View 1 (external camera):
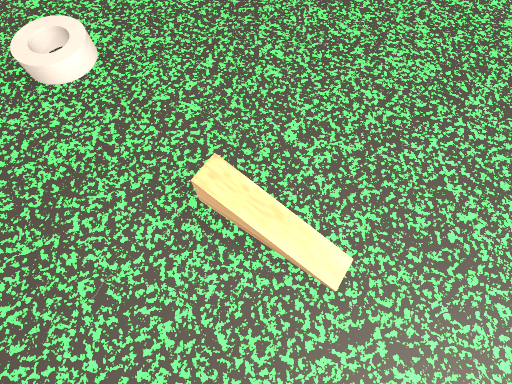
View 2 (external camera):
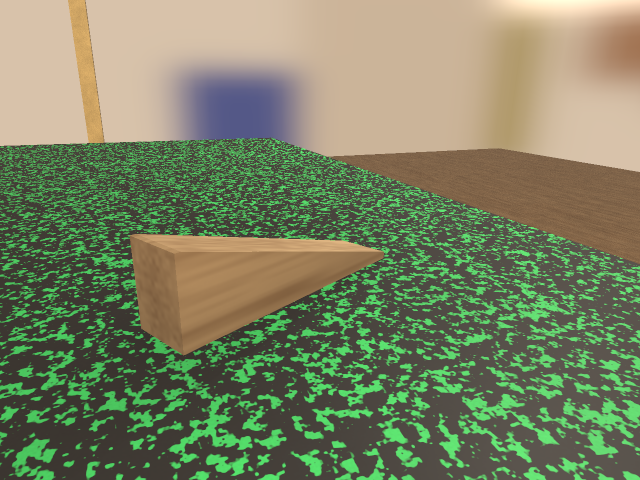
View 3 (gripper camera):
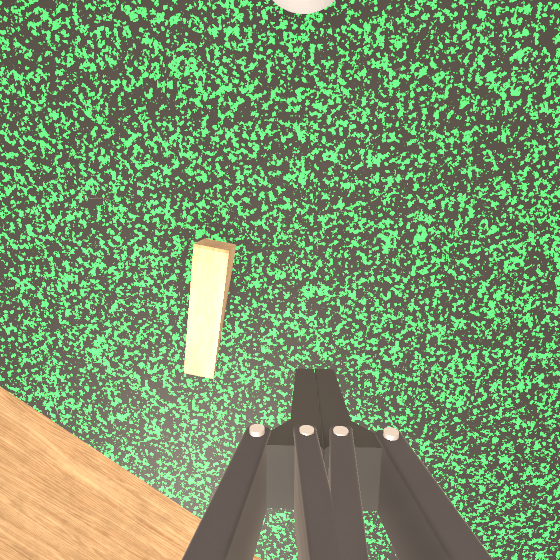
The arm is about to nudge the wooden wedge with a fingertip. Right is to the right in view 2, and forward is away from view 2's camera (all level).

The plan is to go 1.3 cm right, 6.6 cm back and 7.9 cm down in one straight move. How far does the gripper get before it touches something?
All the way
